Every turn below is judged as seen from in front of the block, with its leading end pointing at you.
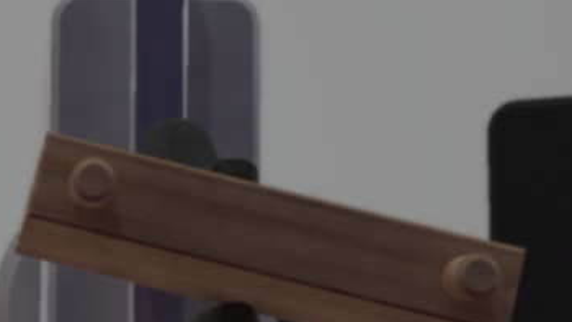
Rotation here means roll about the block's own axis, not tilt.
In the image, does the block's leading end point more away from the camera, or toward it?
toward
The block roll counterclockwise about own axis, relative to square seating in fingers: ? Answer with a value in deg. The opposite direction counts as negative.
-13
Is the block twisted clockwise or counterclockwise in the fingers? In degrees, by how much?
clockwise, 13 deg
